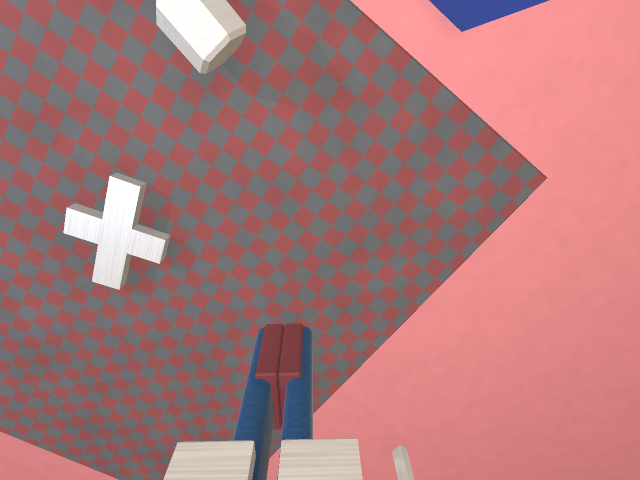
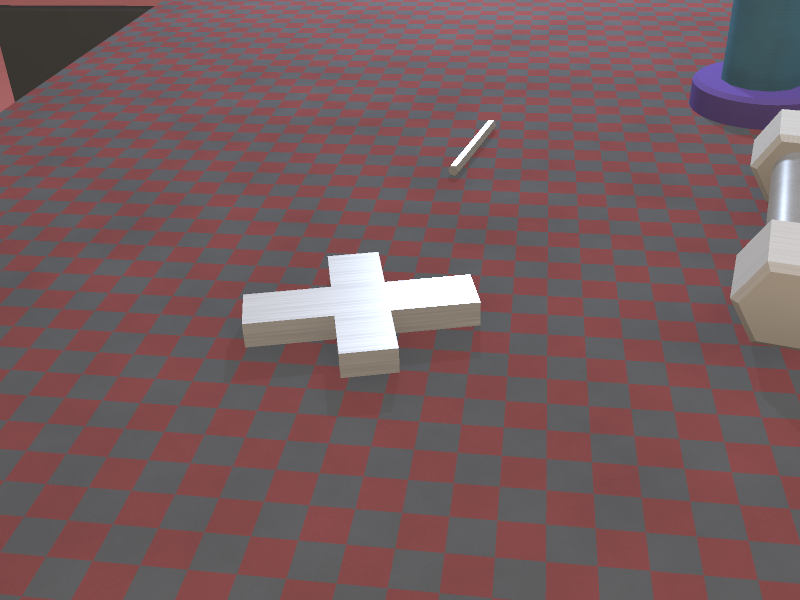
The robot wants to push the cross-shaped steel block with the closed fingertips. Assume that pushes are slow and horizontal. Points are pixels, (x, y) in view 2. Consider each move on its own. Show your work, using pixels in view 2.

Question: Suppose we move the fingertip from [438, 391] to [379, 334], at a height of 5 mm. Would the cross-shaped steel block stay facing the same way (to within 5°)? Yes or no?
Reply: Center of mass: [361, 309]
Looking along the push, its line passes 2 mm left of the center of mass.
The fingertip meets that side 50° from head-on, so it slides along it, and the force ends up left of the center of mass.
That turns it clockwise.
Answer: No

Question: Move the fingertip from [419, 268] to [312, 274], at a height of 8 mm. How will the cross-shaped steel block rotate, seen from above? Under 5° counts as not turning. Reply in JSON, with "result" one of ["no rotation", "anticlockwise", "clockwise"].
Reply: Center of mass: [361, 309]
Looking along the push, its line passes 32 mm right of the center of mass.
Pushing on the right turns it counterclockwise.
Answer: {"result": "anticlockwise"}

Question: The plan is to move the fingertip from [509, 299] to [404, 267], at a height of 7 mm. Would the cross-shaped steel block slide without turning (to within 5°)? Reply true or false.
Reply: Center of mass: [361, 309]
Looking along the push, its line passes 42 mm right of the center of mass.
Pushing on the right turns it counterclockwise.
Answer: false
